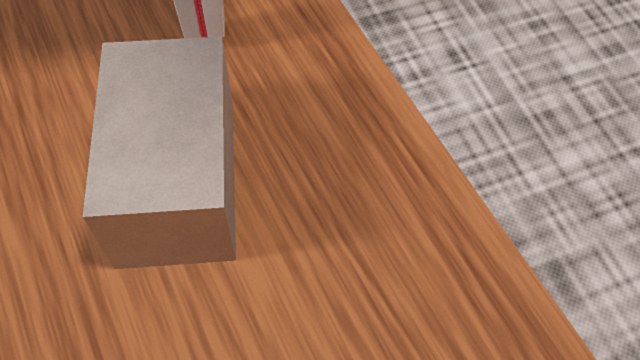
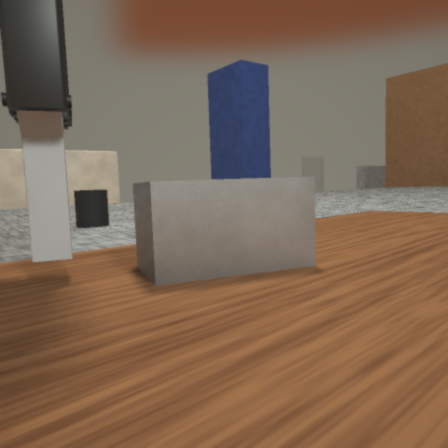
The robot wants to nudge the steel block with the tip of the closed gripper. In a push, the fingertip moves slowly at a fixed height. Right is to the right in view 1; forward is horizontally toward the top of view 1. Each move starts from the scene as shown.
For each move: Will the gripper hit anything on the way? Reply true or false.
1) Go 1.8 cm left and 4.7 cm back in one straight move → true
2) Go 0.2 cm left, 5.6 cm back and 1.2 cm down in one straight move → true
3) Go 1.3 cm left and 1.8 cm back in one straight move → false
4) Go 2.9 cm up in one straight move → false
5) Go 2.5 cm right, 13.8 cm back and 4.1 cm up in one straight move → true
